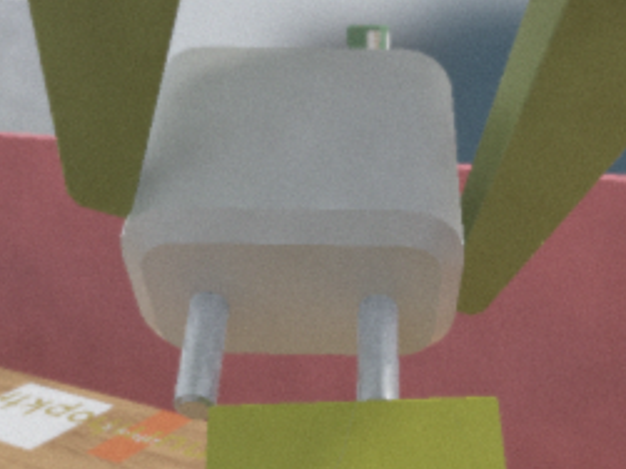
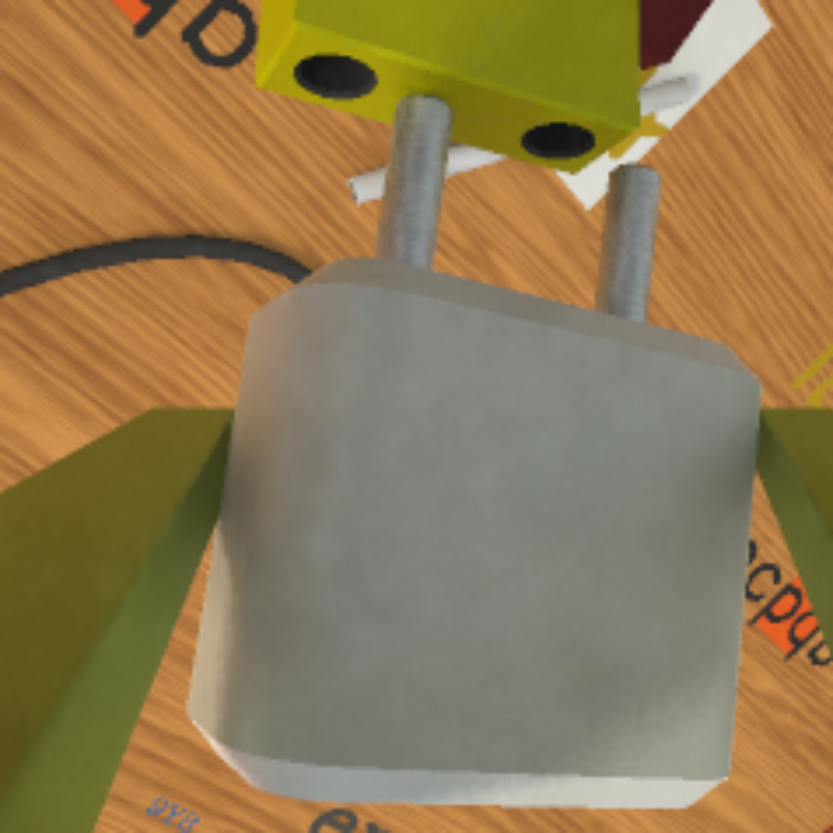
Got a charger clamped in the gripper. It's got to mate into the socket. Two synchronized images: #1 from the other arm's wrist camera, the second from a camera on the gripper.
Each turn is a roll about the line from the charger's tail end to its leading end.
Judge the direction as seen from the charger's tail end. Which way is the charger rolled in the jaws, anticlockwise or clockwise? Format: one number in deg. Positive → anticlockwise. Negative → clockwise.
-26.6
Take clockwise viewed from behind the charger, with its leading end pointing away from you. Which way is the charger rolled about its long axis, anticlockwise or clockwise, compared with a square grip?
Clockwise
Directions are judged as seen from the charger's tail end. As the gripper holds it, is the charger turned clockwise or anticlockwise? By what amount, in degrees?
26.6° clockwise
